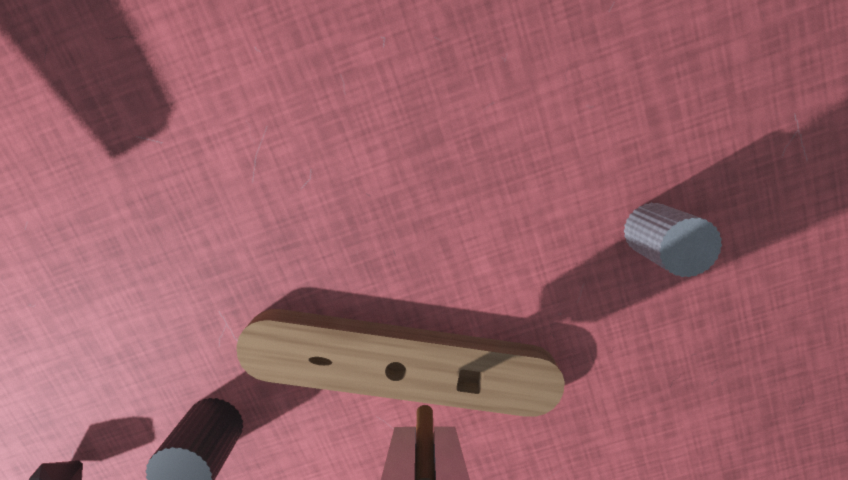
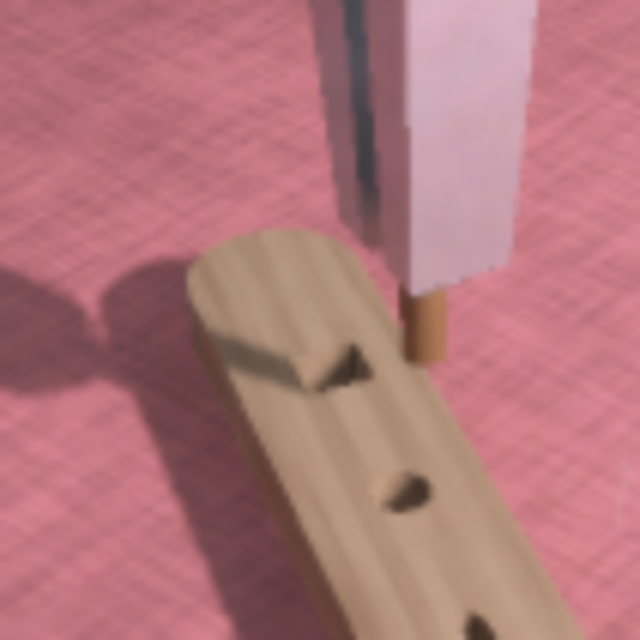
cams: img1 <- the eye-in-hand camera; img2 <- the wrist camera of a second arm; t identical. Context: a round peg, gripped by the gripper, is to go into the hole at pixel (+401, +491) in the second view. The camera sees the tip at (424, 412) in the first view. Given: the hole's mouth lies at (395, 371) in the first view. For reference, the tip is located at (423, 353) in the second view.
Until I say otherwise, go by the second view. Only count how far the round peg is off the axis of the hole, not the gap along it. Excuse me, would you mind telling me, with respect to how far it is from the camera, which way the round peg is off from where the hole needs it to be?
Too far from the camera
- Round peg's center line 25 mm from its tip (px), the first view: (425, 471)
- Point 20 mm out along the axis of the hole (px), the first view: (391, 409)
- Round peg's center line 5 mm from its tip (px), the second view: (423, 316)
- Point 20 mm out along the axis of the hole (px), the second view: (396, 342)
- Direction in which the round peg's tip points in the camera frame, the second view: [-0.01, 0.81, 0.59]
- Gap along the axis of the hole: 9.8 mm
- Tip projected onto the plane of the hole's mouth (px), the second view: (425, 423)
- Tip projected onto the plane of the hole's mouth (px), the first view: (424, 393)
